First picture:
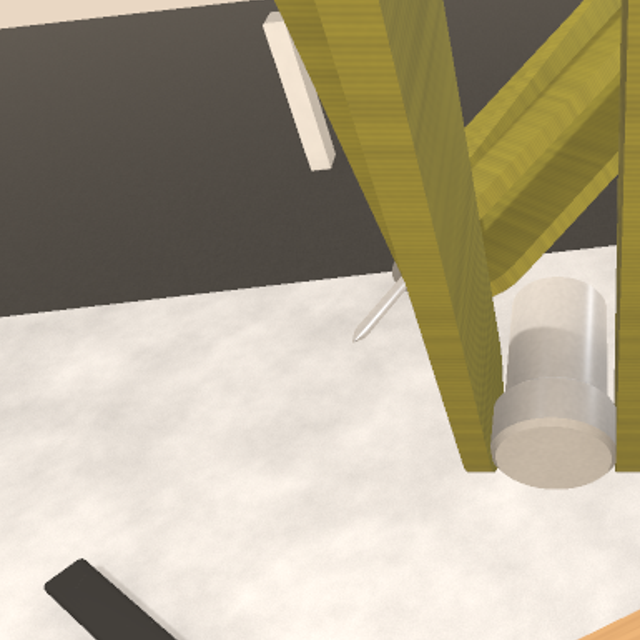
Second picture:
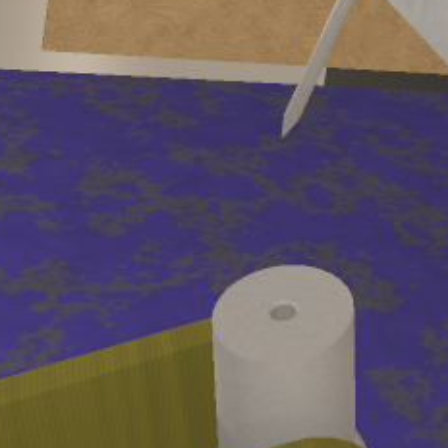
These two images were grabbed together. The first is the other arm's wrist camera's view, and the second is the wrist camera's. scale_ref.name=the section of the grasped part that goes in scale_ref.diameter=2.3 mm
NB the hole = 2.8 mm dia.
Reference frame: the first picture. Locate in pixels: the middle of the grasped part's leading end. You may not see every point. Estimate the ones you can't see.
[353, 341]

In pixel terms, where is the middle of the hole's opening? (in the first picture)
[559, 310]

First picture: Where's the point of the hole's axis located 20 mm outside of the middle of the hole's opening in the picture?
[563, 226]

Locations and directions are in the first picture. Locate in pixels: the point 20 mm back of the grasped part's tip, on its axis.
[393, 294]

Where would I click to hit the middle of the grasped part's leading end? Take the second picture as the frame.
[282, 136]

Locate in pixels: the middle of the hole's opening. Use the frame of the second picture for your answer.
[283, 310]

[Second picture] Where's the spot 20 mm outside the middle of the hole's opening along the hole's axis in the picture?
[278, 148]

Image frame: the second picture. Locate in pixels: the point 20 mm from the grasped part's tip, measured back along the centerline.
[336, 20]

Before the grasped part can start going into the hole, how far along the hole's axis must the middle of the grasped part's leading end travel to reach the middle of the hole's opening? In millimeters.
0.2 mm

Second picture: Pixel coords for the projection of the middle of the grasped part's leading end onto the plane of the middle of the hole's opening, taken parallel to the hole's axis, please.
[282, 137]

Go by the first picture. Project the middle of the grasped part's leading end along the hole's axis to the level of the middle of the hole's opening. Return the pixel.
[353, 342]

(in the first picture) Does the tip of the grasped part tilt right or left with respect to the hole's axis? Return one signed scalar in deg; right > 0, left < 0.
-13

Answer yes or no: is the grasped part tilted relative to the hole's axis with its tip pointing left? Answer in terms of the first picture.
Yes

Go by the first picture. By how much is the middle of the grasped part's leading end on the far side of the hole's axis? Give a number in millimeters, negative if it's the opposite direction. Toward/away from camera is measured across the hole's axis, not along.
16.0

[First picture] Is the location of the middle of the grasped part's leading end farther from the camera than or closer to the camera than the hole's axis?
Farther

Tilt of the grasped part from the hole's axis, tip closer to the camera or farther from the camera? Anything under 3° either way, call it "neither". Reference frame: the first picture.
Closer

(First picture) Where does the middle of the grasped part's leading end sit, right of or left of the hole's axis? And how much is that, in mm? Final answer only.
Left, 33.2 mm

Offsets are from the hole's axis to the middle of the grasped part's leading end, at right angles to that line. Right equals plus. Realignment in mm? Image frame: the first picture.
33.2 mm
